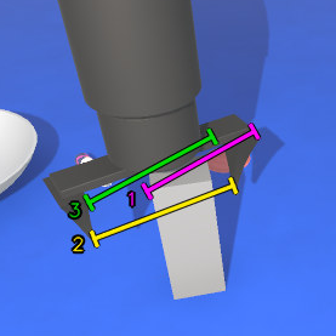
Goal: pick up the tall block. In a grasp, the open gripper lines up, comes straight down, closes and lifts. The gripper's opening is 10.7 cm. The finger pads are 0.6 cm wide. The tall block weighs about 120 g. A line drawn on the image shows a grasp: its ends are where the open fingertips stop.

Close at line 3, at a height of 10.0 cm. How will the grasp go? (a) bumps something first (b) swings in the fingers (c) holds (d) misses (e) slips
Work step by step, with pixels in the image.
Open fingertips: (88, 202) and (212, 136)
Way in: clear.
The fingers overlap it by 0.4 cm from their tips.
They meet a corner or a slope.
That's too steep for friction to hold.
Answer: e
